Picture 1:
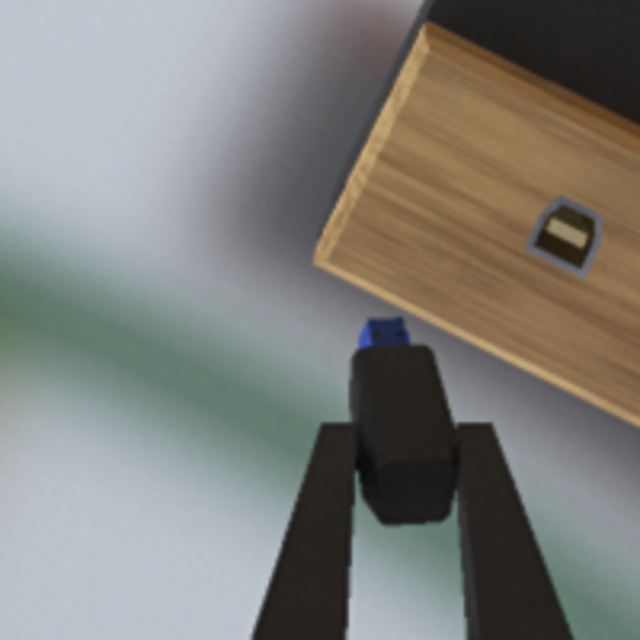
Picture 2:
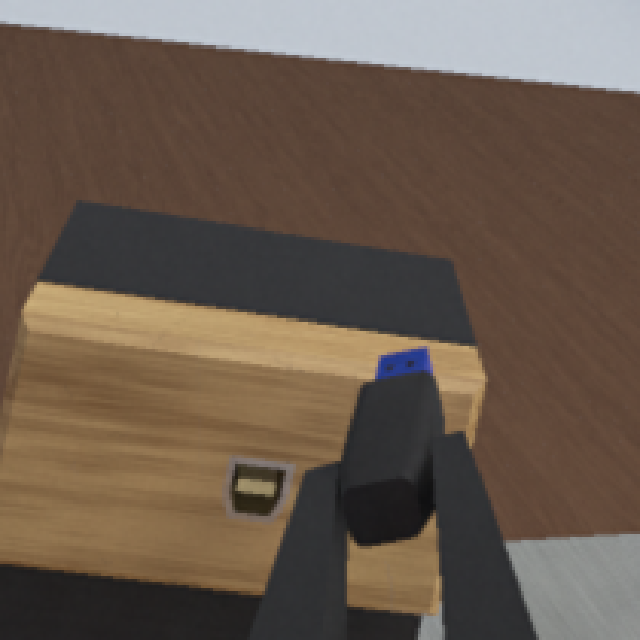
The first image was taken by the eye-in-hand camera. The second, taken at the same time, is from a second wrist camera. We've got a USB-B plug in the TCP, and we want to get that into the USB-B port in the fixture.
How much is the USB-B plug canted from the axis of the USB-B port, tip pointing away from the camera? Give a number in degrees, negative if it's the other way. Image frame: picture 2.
2.1
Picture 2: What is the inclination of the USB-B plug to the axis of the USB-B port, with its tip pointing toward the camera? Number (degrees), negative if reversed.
-2.1
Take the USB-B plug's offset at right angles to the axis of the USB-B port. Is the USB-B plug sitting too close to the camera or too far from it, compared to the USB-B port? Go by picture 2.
Too close
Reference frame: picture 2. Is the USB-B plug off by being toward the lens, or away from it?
Toward the lens, 20 mm.
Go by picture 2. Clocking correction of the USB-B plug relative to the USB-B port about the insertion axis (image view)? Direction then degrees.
CW 24.0 deg
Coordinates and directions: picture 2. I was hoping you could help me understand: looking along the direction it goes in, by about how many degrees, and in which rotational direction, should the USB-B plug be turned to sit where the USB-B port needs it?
24.0° clockwise
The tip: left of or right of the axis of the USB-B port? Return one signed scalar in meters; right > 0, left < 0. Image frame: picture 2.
0.026
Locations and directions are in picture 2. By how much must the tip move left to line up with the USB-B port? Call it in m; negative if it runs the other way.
0.026
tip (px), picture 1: (384, 340)
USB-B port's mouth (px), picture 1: (567, 234)
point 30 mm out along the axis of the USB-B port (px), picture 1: (585, 305)
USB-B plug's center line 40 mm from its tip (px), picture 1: (414, 490)
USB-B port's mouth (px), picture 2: (256, 490)
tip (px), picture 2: (408, 371)
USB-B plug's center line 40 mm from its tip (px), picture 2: (383, 511)
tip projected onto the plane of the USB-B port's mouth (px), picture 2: (405, 356)
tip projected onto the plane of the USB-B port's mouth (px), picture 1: (386, 326)
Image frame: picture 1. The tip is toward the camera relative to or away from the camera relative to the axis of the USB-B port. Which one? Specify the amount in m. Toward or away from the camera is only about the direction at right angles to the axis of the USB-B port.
away, 0.013 m
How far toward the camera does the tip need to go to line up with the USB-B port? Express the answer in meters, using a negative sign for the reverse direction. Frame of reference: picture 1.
0.013
